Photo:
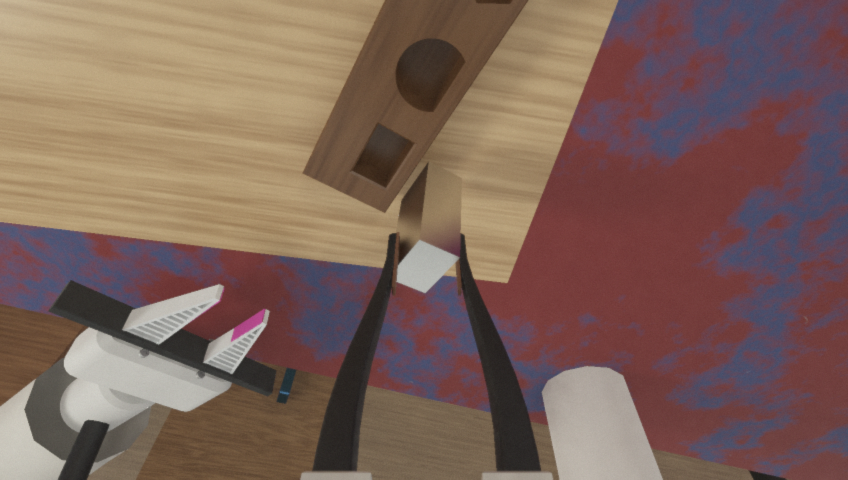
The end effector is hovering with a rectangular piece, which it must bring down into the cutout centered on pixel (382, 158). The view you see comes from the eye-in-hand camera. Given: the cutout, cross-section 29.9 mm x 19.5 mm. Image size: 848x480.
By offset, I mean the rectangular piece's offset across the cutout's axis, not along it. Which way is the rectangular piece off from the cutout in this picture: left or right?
right
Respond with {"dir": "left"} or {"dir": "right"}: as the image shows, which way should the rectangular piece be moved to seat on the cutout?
{"dir": "left"}
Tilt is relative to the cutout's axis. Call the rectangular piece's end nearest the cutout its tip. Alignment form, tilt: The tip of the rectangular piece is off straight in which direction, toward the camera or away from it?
The tip is off straight by 7° toward the camera.
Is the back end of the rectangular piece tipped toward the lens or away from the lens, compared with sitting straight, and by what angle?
Away from the lens, 7°
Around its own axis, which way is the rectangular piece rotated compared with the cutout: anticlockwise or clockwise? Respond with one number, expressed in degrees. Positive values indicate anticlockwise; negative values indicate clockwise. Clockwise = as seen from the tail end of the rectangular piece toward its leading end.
2
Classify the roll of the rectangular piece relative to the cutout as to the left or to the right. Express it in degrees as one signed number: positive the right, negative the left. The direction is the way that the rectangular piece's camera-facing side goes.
-2
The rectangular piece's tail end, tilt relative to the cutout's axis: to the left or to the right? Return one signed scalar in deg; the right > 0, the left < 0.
-2
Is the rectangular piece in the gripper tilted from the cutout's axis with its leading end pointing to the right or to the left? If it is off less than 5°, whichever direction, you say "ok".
ok
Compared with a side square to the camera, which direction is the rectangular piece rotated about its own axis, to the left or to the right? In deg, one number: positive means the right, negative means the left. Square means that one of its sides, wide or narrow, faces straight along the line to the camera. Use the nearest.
25
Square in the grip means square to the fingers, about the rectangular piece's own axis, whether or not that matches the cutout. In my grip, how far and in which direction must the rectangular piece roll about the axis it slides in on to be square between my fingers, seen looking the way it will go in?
29° counterclockwise
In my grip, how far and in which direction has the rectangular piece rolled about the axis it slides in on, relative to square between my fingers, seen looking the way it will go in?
29° clockwise
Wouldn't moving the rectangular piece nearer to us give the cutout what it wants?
Yes
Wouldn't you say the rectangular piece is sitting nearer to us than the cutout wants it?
No
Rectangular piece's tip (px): (430, 189)
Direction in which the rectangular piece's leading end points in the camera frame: [0.07, -0.72, 0.69]
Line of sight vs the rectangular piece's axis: 40°
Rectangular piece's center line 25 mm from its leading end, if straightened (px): (430, 218)
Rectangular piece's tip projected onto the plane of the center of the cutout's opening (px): (430, 186)
